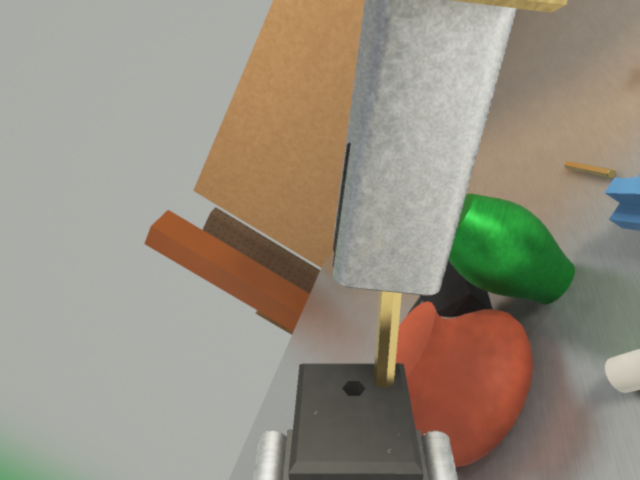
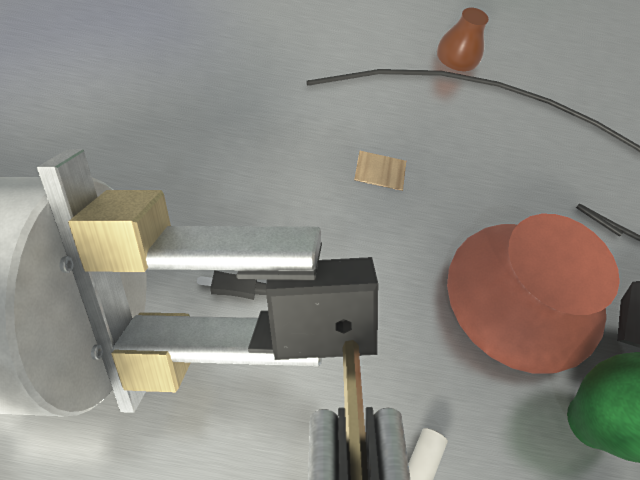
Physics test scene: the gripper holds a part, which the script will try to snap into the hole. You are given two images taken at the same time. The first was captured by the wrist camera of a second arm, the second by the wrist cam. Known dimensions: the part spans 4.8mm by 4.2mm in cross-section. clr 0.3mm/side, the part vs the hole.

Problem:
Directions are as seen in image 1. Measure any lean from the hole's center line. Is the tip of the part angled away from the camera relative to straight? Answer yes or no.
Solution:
yes

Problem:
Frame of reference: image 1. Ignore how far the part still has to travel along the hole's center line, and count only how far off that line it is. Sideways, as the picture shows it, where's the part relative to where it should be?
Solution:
Too far right

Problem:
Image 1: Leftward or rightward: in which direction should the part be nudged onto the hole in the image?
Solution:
Leftward

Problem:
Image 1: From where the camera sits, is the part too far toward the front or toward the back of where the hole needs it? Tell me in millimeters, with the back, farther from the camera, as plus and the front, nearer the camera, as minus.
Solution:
+2 mm

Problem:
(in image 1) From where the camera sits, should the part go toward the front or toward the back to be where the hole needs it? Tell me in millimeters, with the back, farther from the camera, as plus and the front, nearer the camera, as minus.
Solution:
-2 mm

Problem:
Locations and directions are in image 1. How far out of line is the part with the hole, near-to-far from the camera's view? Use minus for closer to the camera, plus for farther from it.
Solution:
+2 mm

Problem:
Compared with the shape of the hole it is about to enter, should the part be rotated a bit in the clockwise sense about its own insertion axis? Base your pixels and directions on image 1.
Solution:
No

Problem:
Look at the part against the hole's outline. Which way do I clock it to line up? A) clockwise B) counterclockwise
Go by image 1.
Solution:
B
